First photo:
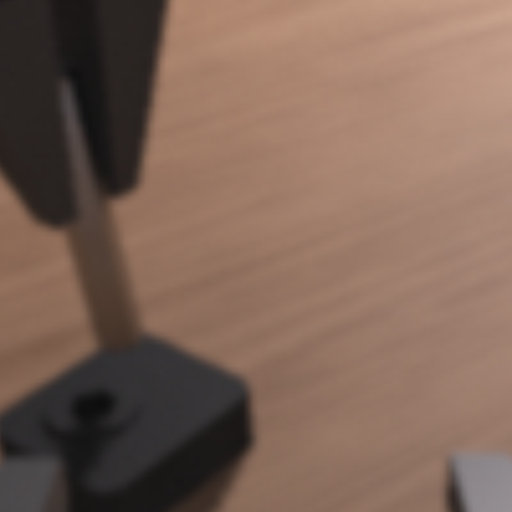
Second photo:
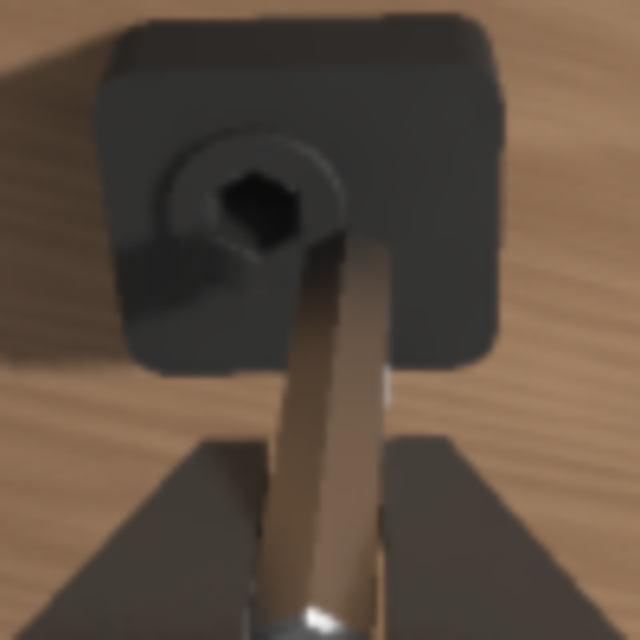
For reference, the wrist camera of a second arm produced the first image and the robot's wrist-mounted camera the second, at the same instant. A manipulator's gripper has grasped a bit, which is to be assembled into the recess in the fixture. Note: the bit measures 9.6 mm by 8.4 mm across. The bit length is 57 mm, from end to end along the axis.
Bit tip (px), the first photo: [120, 340]
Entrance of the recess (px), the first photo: [92, 405]
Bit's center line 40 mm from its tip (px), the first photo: [71, 158]
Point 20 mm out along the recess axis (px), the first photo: [74, 322]
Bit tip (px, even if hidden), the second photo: [348, 266]
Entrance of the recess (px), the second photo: [255, 215]
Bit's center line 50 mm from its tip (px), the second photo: [316, 603]
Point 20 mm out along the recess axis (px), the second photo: [244, 319]
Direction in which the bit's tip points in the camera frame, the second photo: [0.02, -0.54, 0.84]
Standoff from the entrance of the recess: 10.4 mm
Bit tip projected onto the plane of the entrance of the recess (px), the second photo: [348, 216]
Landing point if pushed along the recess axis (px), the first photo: [128, 382]
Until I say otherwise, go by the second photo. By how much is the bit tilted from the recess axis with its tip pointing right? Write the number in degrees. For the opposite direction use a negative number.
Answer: +3
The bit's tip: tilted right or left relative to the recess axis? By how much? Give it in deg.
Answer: Right, 3°
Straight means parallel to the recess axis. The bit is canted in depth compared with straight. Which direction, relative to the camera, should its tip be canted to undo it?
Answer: Toward the camera
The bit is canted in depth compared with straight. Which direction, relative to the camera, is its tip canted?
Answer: Away from the camera
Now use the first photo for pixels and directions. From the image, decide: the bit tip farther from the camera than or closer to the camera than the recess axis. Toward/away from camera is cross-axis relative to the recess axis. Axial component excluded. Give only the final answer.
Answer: Farther
